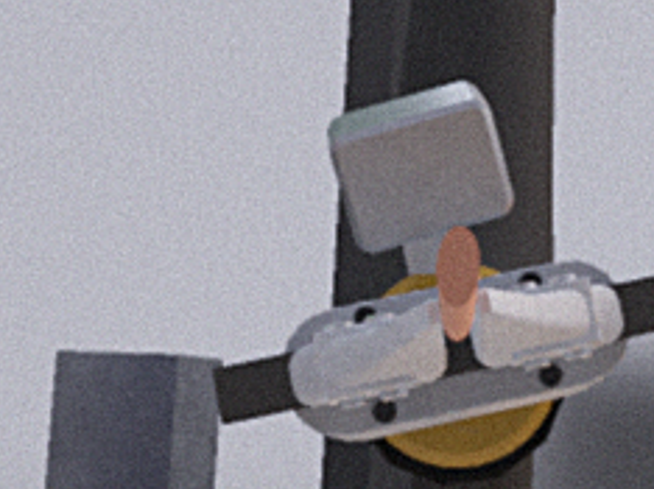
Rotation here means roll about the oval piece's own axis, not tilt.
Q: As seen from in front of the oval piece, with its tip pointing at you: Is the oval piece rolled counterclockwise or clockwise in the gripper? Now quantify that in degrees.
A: clockwise, 14 degrees
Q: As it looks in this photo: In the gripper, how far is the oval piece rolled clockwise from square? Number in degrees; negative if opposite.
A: 14
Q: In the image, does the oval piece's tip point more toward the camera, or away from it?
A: toward
